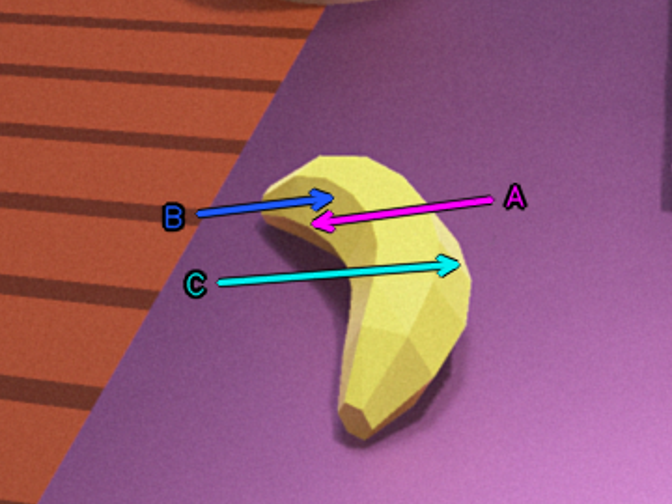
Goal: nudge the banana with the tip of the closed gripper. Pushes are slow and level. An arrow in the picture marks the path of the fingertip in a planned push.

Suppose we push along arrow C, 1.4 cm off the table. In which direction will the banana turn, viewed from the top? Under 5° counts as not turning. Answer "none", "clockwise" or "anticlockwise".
anticlockwise
